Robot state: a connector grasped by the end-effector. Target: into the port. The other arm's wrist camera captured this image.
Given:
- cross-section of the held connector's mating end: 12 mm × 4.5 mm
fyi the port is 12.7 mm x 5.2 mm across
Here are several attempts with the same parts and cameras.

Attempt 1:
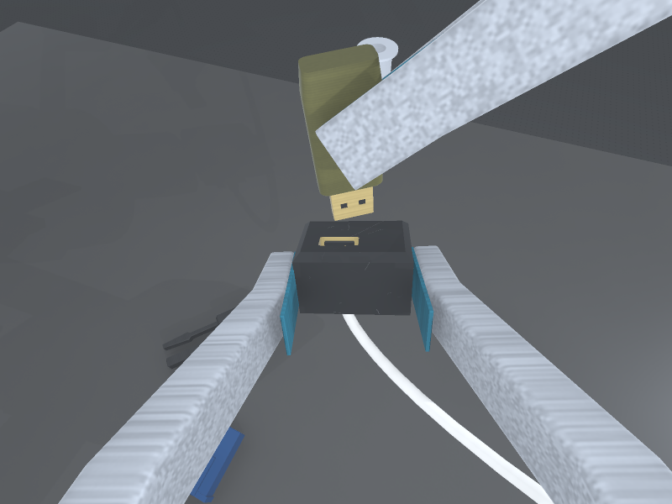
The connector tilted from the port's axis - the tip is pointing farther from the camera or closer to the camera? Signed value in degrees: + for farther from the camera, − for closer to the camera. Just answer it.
20

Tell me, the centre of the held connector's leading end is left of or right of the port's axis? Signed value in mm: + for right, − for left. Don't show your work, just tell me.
4.8

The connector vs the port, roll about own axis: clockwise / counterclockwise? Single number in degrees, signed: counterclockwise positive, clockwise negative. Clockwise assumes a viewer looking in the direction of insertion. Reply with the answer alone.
15

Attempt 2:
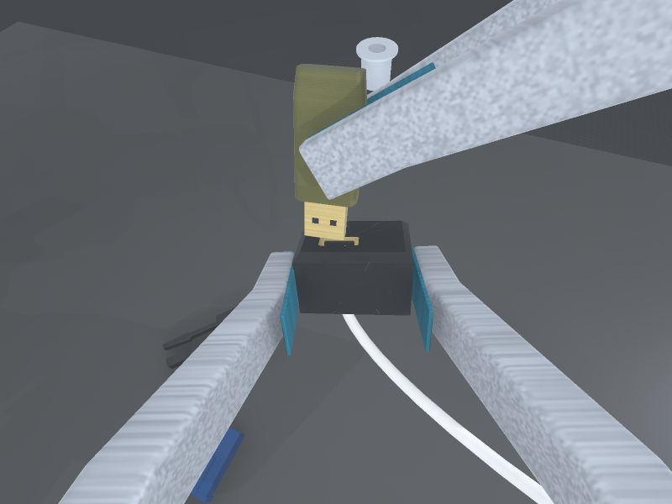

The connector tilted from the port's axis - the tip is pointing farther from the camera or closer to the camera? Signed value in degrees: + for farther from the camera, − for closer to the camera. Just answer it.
1

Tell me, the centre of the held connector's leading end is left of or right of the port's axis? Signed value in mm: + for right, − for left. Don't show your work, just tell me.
-4.0

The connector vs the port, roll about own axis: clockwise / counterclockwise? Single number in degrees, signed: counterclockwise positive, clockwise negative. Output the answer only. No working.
-5

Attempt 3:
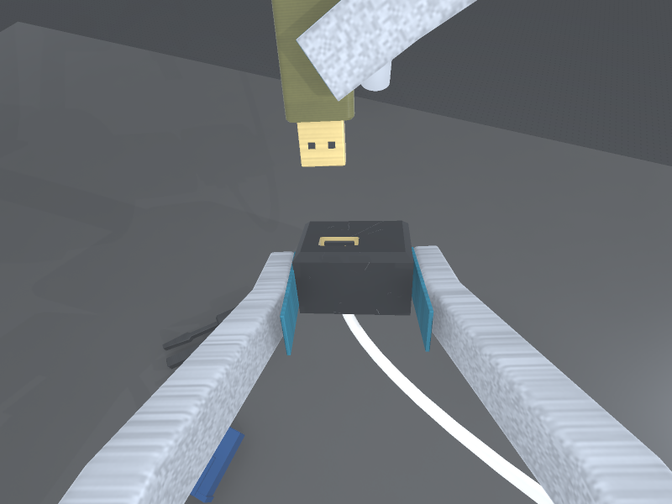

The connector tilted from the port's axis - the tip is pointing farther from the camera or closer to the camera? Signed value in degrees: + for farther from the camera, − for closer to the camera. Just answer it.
-2

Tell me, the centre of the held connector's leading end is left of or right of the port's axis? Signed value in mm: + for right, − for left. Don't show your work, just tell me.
-2.6

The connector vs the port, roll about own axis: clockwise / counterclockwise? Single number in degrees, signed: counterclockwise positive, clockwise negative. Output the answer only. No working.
1

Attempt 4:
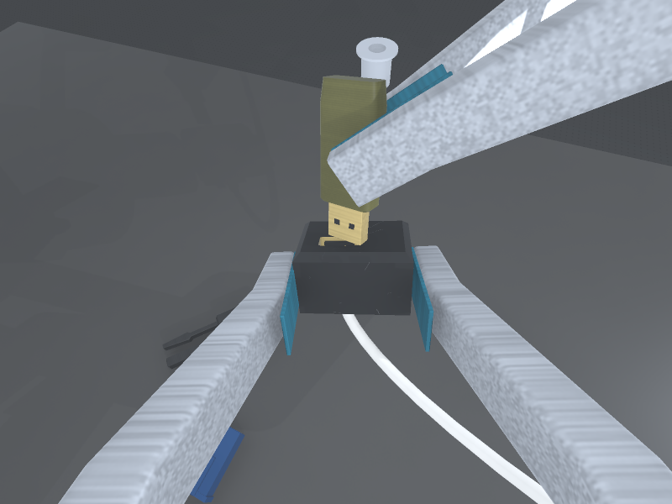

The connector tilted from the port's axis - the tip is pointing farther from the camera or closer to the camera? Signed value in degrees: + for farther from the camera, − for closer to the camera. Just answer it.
-2

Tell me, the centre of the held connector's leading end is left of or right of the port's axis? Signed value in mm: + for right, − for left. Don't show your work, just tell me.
2.8

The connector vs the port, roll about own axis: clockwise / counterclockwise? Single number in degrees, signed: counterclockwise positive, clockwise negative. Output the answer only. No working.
-29

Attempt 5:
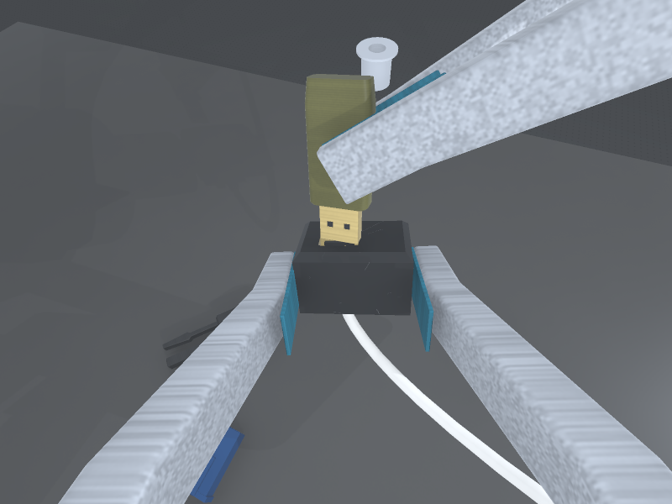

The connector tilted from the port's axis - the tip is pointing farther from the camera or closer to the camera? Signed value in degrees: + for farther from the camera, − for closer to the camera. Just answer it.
0

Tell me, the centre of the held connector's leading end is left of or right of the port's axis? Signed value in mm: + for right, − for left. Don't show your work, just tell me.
0.7

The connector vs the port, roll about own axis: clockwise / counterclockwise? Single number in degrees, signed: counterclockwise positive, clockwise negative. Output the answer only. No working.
-13
